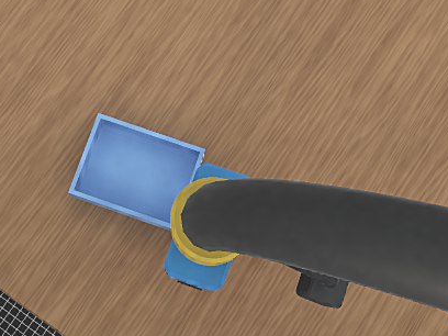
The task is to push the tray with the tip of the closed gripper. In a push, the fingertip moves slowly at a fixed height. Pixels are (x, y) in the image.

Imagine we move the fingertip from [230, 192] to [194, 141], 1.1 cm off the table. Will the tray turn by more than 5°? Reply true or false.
true
